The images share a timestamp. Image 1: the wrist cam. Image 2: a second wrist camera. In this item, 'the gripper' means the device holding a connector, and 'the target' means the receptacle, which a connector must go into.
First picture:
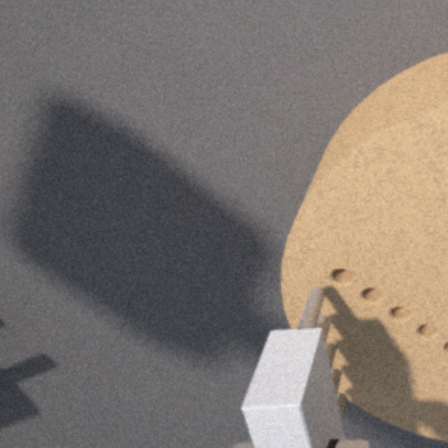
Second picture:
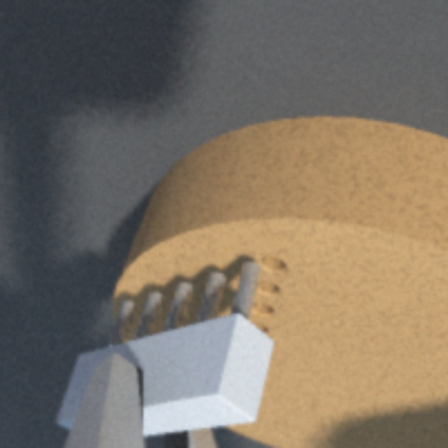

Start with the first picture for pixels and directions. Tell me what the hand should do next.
Twist the connector 44° counterclockwise, as seen from its rear end. Move the connector 13.4 mm right and 8.7 mm closer to the camera. Then guide it straight in.
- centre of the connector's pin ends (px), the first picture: (329, 347)
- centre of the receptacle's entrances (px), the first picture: (399, 314)
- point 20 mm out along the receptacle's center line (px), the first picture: (387, 403)
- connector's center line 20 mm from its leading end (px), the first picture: (305, 441)
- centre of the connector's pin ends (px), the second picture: (185, 287)
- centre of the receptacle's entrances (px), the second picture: (262, 309)
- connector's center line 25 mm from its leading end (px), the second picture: (150, 408)
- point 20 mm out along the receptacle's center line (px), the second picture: (235, 401)
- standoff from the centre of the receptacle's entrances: 3.7 mm
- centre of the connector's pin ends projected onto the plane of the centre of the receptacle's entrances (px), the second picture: (191, 270)
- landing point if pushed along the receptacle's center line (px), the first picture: (333, 333)
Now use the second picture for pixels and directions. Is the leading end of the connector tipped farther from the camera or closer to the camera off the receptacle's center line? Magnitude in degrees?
farther, 1°
